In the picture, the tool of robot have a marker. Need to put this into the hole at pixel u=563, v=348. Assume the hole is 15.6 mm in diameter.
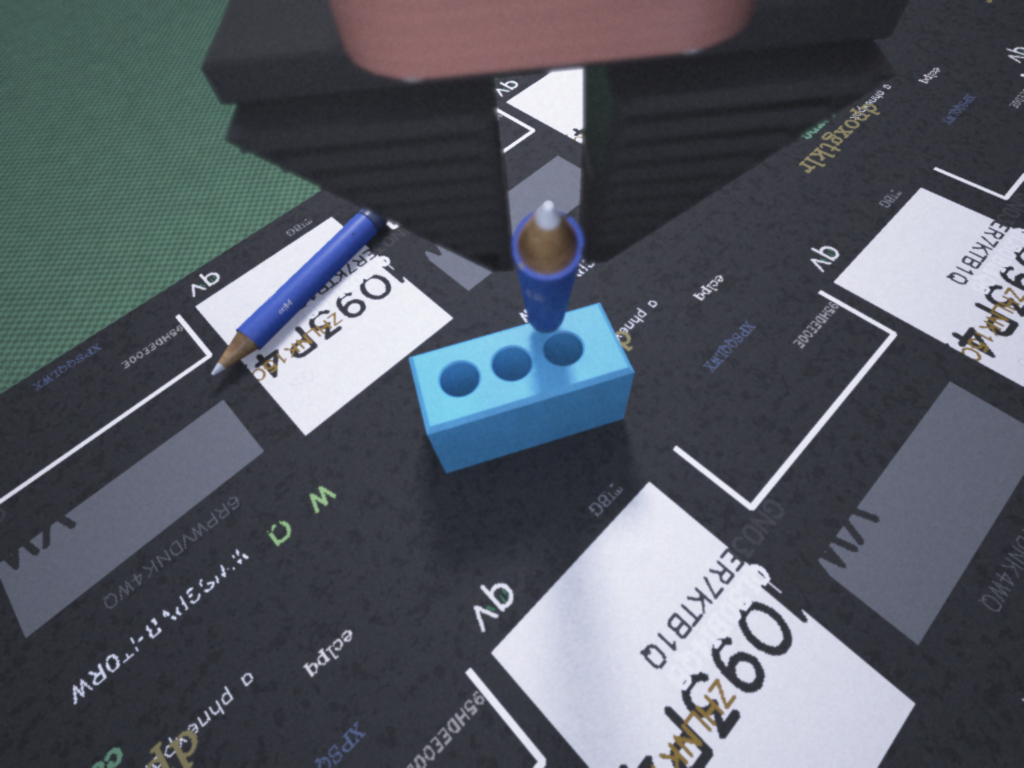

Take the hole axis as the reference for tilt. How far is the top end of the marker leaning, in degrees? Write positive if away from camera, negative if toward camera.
-29°

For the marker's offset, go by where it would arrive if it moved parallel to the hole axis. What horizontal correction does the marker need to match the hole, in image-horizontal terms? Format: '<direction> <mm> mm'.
right 6.7 mm

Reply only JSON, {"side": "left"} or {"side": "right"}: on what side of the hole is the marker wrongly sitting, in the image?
{"side": "left"}

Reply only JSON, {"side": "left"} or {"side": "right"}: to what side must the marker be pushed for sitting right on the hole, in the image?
{"side": "right"}

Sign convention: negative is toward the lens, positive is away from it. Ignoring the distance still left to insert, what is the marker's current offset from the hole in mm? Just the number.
12.6

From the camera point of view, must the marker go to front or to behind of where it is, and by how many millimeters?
To front, 12.6 mm
